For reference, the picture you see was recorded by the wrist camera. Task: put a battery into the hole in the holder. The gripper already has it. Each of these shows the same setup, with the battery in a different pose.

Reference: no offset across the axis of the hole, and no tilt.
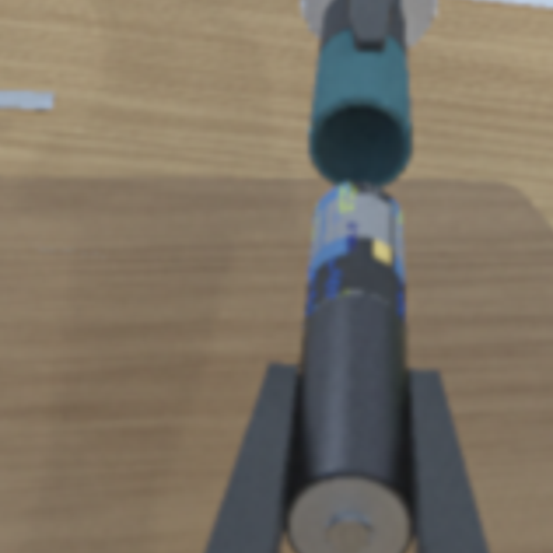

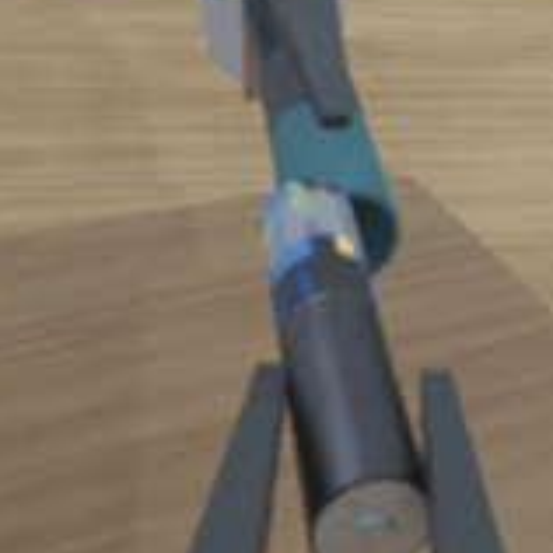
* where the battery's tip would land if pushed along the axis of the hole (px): [302, 202]
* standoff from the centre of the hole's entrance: 4 mm
